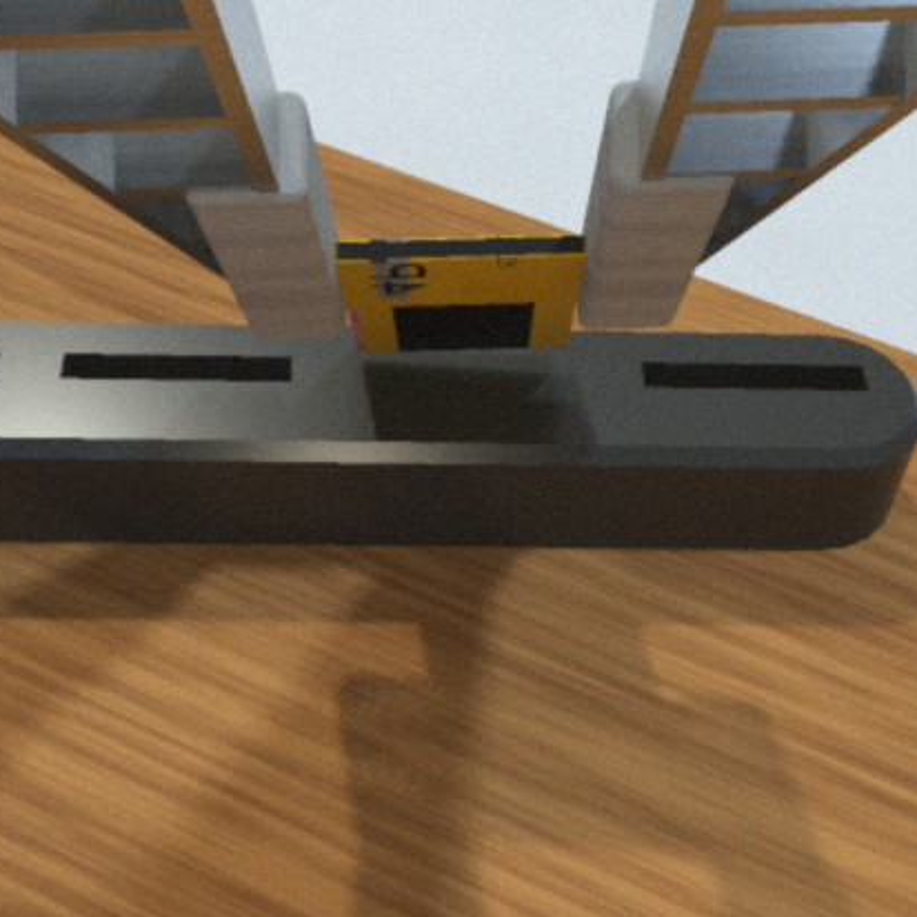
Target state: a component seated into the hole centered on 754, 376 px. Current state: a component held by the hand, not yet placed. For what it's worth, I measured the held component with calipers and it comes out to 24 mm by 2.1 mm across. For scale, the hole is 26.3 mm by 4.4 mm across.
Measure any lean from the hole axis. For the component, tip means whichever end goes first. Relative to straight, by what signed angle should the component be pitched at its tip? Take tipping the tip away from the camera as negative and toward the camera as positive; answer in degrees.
+35°

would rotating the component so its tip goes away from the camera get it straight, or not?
no

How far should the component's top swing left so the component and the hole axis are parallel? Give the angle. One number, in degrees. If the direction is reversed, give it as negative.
2

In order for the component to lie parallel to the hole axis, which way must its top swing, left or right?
Left

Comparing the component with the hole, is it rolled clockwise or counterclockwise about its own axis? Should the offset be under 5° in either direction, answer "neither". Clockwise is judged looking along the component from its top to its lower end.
neither
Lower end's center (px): [462, 341]
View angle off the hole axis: 51°
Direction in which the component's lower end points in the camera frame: [0.03, 0.02, 1.00]
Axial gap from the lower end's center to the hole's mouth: 2.4 mm
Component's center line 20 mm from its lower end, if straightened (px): [472, 190]
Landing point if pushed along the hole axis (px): [461, 357]
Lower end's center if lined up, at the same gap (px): [758, 360]
